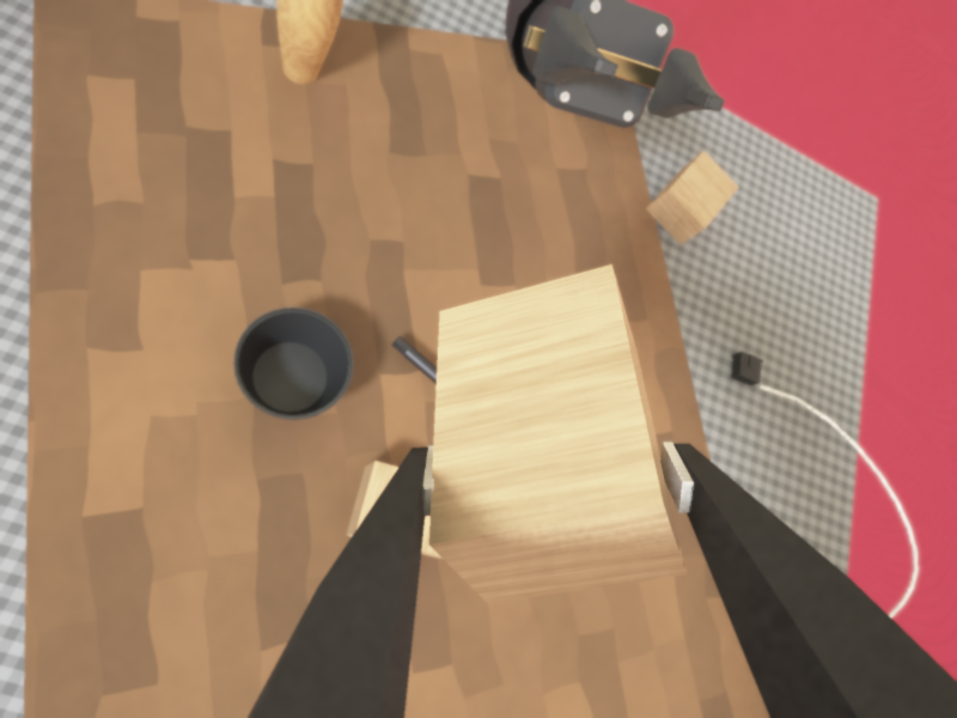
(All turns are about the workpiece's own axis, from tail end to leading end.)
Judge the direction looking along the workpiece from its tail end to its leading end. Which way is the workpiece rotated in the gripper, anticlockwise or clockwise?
anticlockwise

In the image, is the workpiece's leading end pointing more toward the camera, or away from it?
away

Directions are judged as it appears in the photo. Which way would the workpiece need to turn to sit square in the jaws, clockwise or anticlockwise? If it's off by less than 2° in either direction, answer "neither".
clockwise
